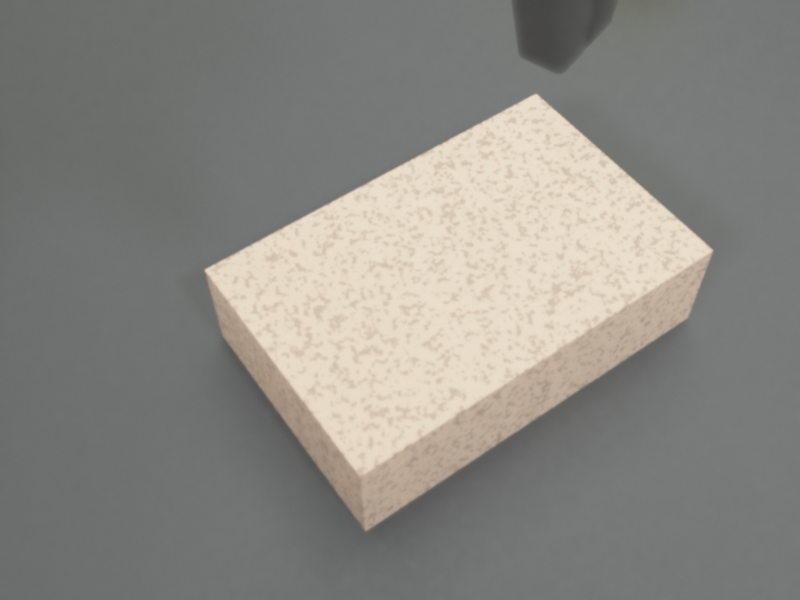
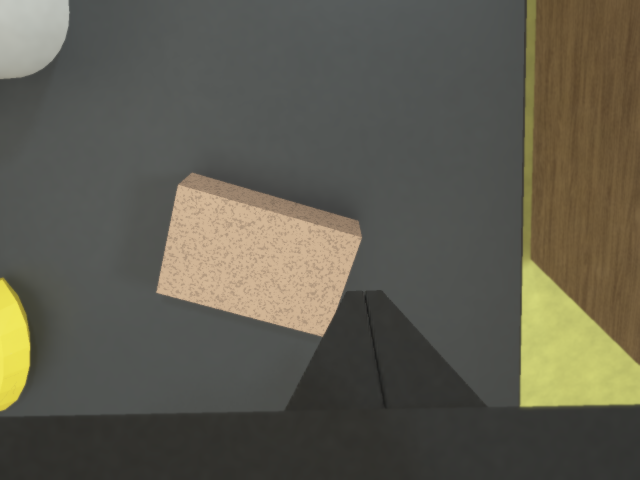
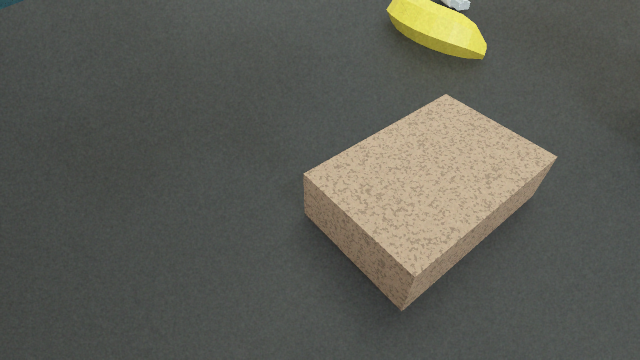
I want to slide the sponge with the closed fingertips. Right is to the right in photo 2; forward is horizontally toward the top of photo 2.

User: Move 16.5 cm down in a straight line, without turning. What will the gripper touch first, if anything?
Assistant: The table
